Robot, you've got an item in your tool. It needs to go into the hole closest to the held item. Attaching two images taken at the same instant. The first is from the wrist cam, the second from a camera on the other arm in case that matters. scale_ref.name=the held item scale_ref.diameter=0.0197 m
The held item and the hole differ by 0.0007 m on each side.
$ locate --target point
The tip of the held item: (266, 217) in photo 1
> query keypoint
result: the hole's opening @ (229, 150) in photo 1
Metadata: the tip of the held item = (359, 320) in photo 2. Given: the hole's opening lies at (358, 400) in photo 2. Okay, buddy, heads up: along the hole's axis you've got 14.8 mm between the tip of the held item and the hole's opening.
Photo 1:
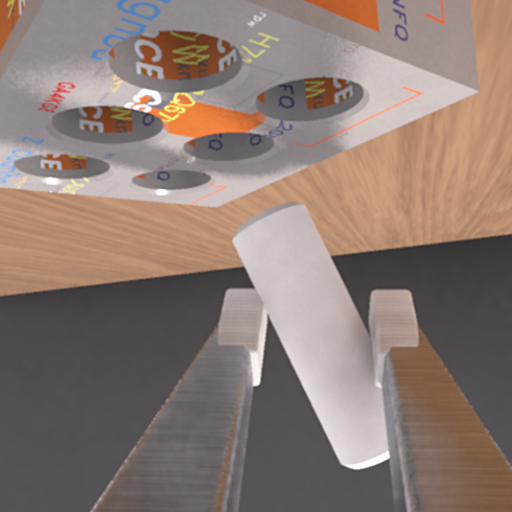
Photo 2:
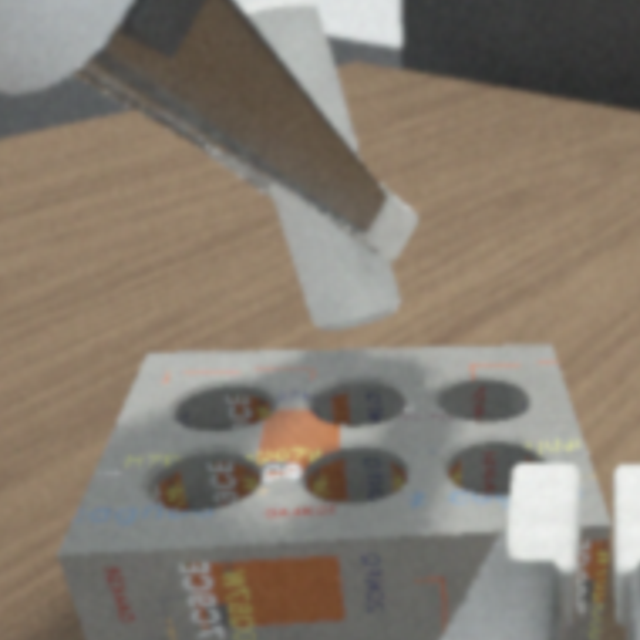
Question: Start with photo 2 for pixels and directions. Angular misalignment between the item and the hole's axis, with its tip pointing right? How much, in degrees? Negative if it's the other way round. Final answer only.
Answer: +12
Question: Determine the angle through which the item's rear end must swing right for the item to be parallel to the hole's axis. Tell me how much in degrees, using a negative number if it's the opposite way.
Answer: +12
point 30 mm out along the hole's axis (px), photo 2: (347, 271)
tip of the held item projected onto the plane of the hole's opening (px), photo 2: (364, 379)
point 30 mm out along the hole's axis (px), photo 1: (241, 279)
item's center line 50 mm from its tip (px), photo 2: (287, 78)
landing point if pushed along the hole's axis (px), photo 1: (260, 157)
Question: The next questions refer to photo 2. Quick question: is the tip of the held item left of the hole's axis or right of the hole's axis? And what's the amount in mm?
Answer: right, 2 mm
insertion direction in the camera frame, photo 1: [-0.09, -1.00, 0.04]
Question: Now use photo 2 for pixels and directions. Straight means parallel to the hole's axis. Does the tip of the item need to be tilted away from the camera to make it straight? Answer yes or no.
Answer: yes
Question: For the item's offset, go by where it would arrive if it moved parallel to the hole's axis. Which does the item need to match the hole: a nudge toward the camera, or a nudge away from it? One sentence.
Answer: It needs a nudge toward the camera.
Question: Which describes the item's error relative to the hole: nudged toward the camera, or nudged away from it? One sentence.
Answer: It's nudged away from the camera.
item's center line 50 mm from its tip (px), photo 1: (356, 402)
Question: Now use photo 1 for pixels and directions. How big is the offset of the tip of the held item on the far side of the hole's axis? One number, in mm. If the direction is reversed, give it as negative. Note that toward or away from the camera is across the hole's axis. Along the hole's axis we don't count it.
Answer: +7
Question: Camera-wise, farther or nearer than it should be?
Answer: Farther
